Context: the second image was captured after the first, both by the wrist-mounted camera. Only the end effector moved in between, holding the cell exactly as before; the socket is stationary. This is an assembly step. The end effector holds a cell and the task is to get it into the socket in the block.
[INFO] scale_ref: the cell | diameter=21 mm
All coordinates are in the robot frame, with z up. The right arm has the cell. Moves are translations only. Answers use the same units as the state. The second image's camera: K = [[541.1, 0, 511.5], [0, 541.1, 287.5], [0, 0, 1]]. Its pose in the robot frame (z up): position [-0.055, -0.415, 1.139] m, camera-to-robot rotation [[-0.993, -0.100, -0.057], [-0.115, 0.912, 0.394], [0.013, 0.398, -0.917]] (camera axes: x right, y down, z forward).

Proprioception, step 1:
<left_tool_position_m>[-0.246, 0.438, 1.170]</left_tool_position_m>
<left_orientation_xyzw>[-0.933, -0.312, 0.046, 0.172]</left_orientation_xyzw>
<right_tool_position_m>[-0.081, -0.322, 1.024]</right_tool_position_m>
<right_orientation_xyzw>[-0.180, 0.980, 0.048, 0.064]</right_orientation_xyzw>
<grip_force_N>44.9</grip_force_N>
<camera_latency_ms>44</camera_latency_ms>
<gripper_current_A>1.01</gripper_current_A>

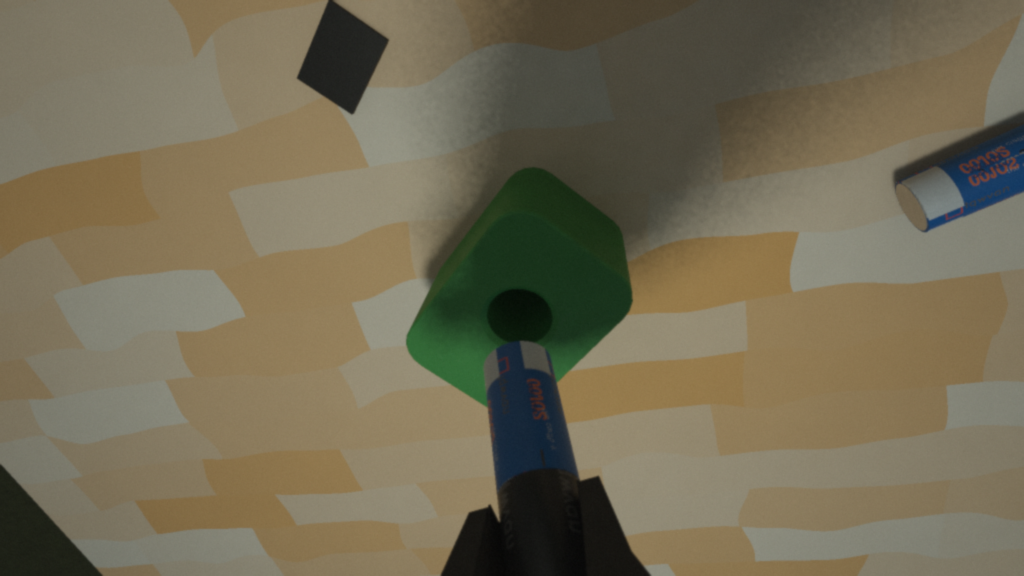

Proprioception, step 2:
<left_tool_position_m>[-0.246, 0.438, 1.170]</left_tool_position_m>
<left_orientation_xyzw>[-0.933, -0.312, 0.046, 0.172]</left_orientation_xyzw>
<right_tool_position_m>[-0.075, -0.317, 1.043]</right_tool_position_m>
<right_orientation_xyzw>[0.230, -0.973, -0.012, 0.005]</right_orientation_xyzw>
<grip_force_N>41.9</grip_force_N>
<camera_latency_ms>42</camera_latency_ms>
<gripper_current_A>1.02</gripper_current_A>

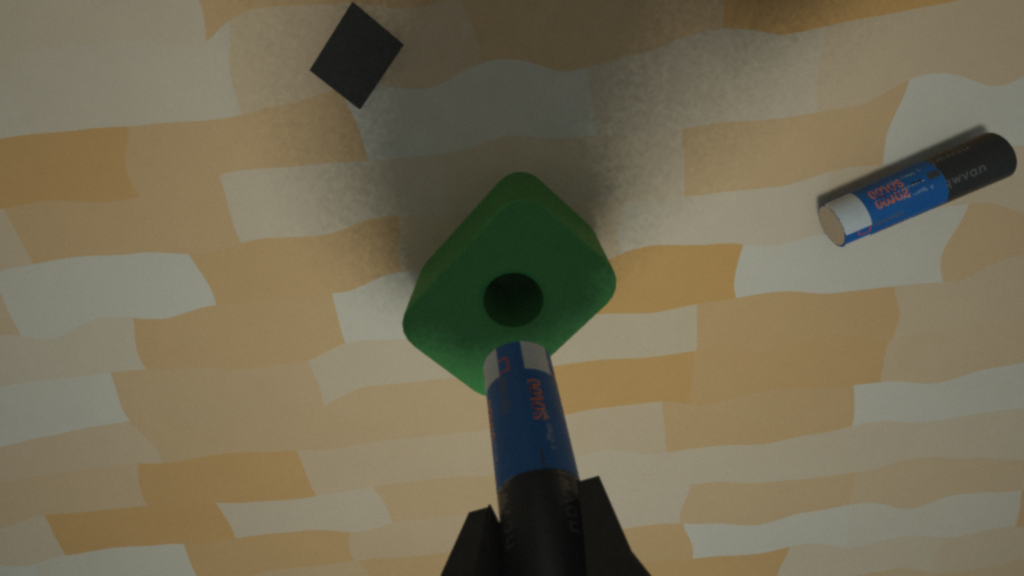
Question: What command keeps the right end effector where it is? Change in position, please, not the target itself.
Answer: [0.000, 0.000, 0.000]
